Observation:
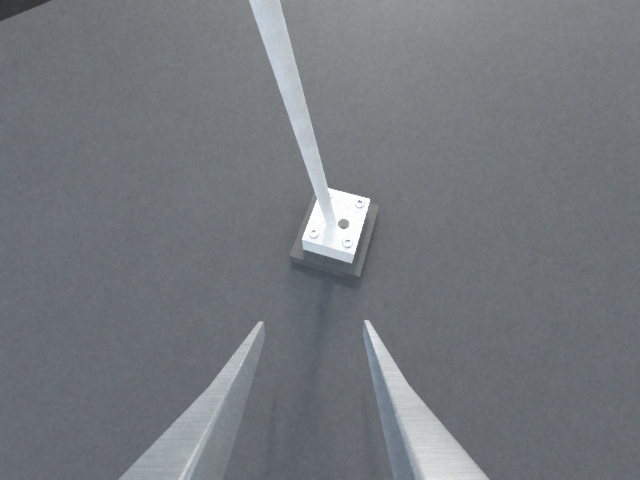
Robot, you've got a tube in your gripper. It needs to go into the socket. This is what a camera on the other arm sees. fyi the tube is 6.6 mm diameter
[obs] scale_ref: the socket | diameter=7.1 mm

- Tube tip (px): (331, 222)
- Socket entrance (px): (343, 223)
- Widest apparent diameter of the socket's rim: 12 px
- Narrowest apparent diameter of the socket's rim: 10 px
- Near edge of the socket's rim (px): (343, 229)
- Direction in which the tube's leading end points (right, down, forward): [0.16, 0.37, 0.91]
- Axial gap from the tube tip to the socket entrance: 0.7 mm
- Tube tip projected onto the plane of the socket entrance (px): (331, 223)
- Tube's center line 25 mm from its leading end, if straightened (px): (332, 199)
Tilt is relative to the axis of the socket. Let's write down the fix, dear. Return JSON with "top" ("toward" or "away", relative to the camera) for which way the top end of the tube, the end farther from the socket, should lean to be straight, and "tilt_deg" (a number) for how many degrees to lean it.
{"top": "away", "tilt_deg": 4}
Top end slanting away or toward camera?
toward
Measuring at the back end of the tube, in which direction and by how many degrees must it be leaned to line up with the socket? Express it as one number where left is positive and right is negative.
-9°
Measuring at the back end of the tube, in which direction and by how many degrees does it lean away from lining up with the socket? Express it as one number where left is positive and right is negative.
+9°
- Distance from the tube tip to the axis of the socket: 7.6 mm
